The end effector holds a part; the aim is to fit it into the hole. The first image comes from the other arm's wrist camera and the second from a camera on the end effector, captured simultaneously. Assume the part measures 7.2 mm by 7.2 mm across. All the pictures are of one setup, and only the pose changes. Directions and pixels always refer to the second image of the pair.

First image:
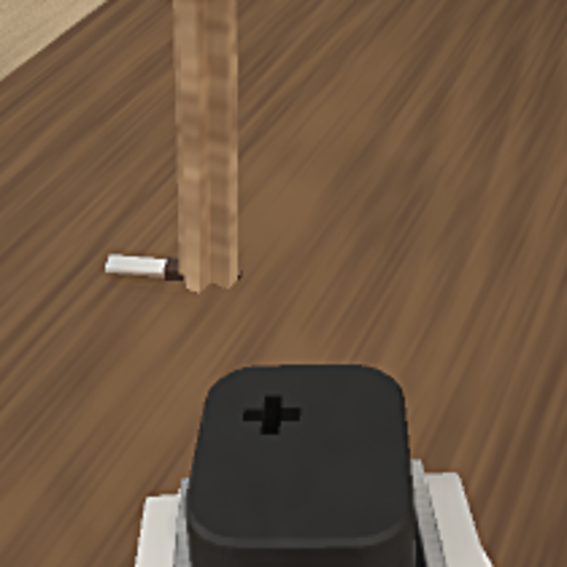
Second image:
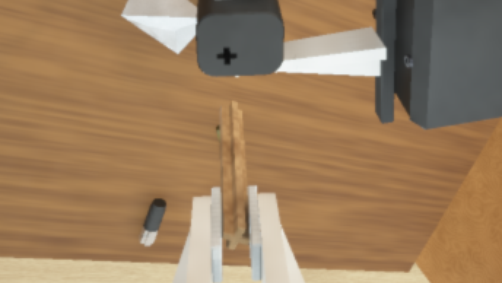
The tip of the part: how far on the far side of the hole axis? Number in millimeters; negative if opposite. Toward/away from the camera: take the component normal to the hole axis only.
+6.9

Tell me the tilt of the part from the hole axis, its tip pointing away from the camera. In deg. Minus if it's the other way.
+4

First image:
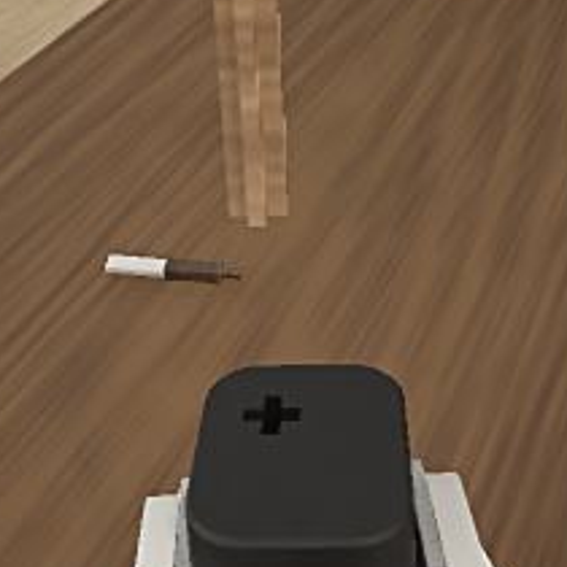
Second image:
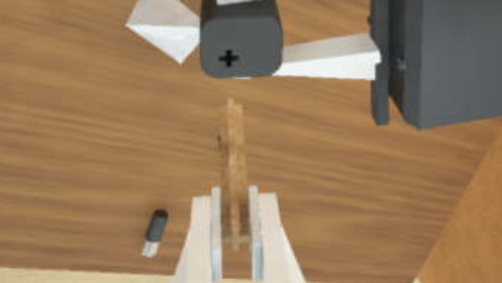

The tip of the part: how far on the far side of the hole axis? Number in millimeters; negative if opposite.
0.0

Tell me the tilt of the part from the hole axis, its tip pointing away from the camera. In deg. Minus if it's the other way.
0

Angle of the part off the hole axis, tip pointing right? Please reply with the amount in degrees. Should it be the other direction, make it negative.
0

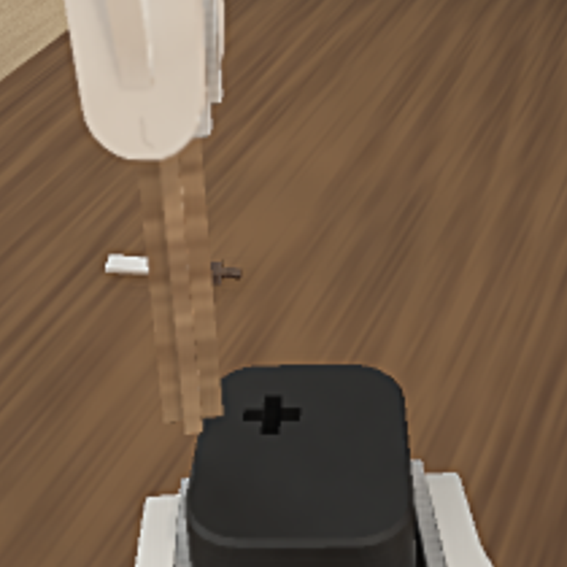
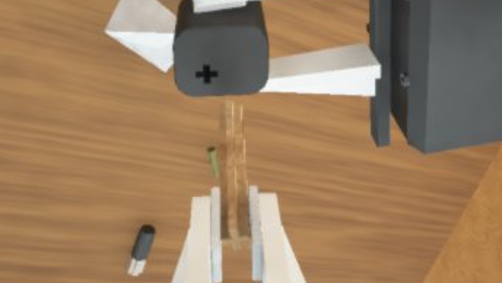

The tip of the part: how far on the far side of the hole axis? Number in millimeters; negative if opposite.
+8.7

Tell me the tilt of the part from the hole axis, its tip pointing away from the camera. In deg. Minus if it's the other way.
0

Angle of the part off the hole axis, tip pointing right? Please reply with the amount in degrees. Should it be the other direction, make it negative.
0

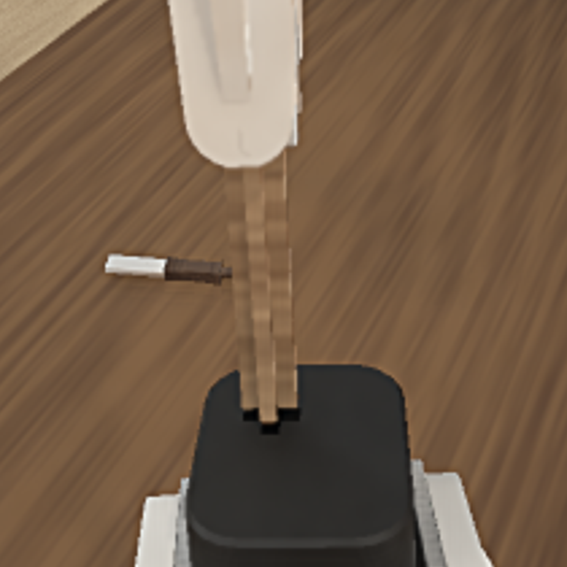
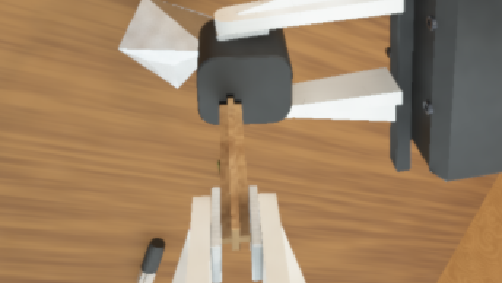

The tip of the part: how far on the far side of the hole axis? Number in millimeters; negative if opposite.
+0.1

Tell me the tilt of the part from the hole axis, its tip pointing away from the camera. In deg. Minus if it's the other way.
0

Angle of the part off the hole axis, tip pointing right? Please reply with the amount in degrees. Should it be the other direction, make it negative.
0

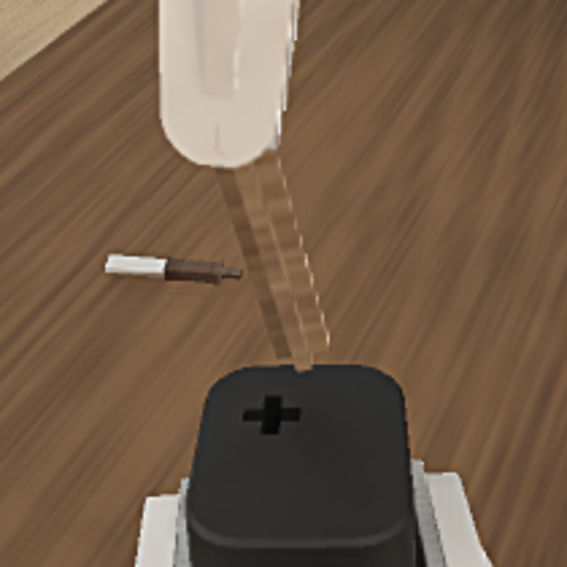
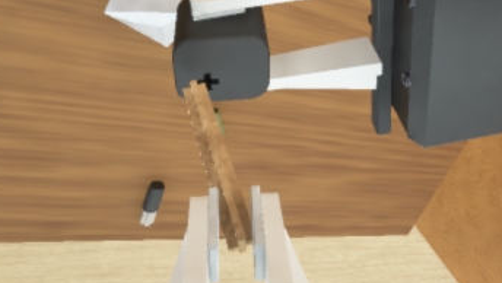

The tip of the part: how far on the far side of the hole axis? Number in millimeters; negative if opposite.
-4.0

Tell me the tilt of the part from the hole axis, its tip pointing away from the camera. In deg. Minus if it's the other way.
-8

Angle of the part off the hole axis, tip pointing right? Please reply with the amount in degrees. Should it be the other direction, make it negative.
-15

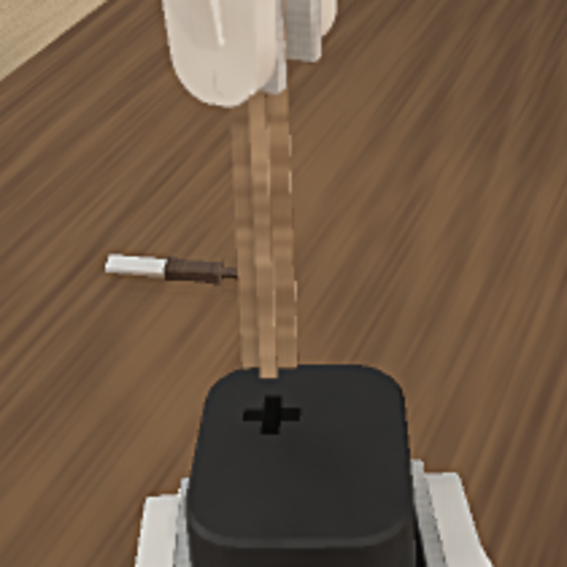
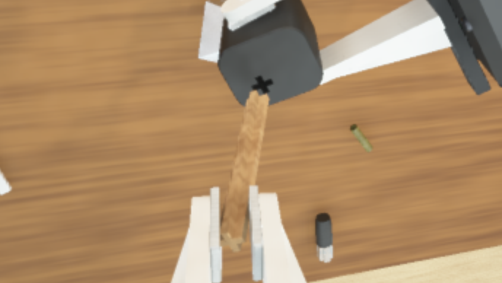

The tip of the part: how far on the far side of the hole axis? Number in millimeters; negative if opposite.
+0.6

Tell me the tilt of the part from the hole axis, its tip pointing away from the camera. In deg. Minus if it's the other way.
-3

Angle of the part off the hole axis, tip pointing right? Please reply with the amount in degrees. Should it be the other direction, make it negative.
+8
